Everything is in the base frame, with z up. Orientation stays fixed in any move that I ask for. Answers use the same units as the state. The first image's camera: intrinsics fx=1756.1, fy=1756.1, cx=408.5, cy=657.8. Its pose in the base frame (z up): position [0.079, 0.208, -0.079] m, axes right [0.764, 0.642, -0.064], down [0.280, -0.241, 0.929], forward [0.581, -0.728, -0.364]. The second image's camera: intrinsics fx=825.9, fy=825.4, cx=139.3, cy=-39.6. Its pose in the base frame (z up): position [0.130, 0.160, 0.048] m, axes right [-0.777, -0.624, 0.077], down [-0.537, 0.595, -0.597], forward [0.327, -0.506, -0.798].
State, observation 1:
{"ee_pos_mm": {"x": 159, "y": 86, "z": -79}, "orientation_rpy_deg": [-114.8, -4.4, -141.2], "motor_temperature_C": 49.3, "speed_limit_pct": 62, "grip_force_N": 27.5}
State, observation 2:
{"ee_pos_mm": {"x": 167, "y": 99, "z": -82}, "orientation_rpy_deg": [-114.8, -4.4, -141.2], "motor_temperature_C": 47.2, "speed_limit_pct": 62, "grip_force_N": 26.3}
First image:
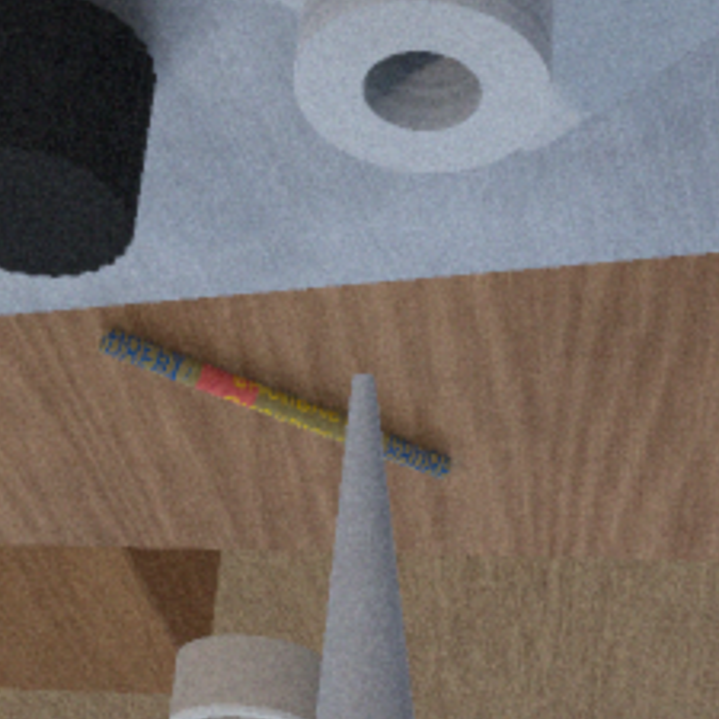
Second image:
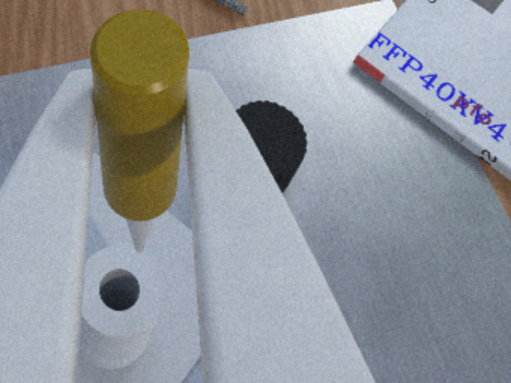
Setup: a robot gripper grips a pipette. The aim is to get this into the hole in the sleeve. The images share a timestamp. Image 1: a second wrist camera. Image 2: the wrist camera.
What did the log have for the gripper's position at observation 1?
{"x": 159, "y": 86, "z": -79}
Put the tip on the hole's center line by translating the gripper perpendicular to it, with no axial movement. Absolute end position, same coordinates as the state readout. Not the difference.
{"x": 169, "y": 102, "z": -82}
